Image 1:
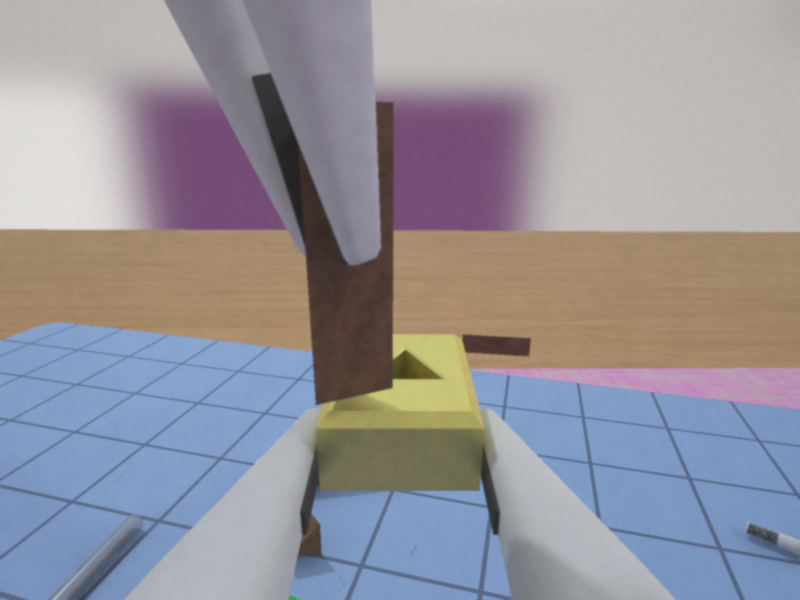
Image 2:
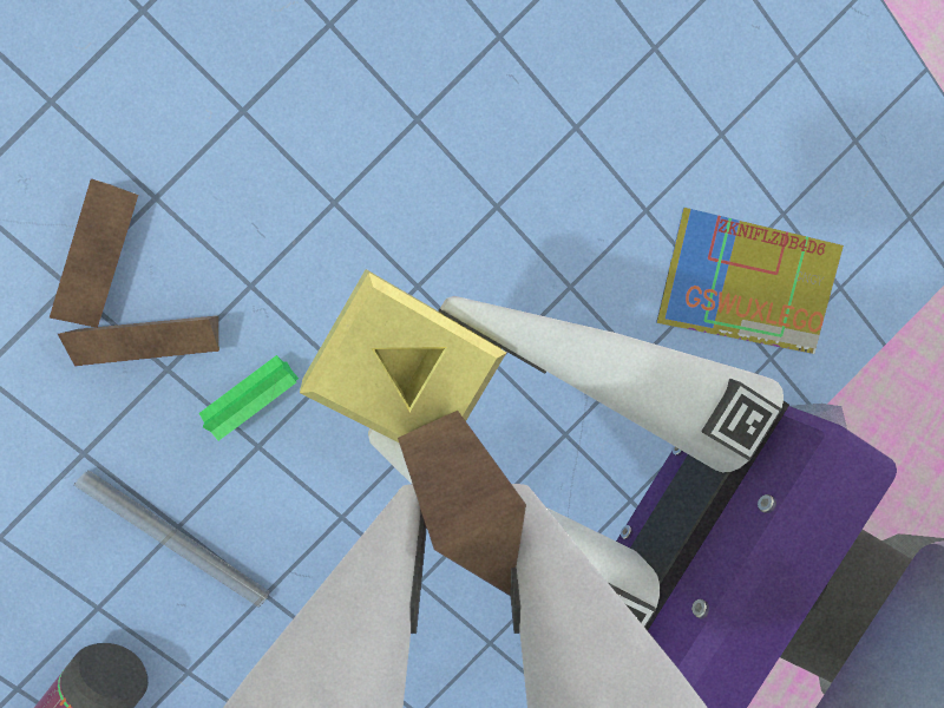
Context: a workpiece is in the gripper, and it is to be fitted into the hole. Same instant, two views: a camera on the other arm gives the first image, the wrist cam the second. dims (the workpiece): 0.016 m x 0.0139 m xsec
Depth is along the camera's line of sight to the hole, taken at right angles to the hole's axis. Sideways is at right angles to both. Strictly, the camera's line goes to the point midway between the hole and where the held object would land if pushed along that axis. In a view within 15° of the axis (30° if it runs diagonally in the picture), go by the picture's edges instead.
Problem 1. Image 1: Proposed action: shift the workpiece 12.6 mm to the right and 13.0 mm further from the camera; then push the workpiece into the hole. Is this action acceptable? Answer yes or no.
No. Roll the workpiece 23 degrees clockwise, as seen from its back end. Then make that move, and slide it straight in.
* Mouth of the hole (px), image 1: [405, 367]
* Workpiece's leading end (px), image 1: [348, 385]
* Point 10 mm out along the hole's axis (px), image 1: [406, 328]
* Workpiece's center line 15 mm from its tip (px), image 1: [345, 318]
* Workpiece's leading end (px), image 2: [435, 440]
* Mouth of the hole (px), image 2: [409, 369]
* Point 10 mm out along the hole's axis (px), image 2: [415, 378]
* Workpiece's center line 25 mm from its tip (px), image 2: [455, 479]
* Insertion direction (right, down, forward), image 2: [-0.22, -0.19, 0.96]
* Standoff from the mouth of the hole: 3.5 mm
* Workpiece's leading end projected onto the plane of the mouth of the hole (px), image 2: [432, 435]
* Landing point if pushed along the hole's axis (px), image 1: [348, 399]
